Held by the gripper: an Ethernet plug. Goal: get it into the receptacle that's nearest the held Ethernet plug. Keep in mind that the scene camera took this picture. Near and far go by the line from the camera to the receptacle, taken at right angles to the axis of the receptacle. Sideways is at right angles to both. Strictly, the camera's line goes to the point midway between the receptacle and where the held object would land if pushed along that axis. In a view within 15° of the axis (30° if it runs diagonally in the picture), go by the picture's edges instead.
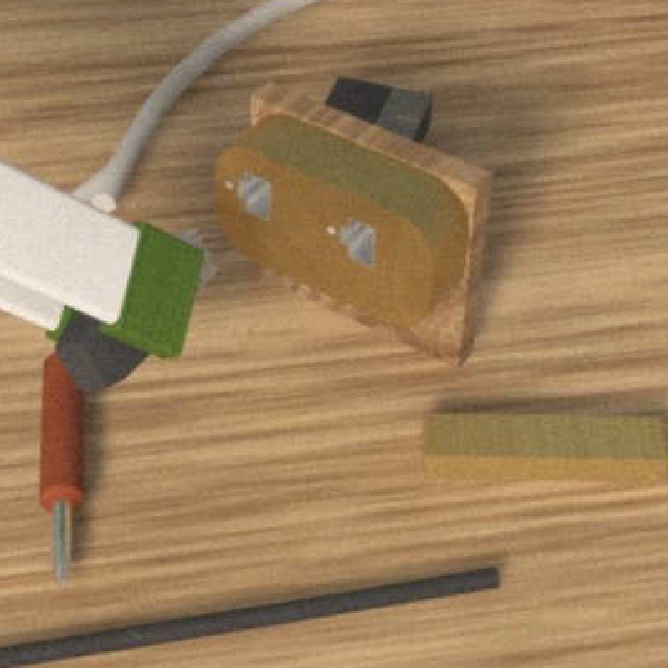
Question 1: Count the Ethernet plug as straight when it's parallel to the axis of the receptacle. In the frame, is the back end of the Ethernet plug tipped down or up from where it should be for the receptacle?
down
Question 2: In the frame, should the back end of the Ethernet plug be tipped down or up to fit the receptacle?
up
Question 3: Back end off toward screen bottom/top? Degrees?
Toward screen bottom, 2°
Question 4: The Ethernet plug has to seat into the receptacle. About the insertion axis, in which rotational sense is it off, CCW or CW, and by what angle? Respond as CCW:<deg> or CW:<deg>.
CCW:33
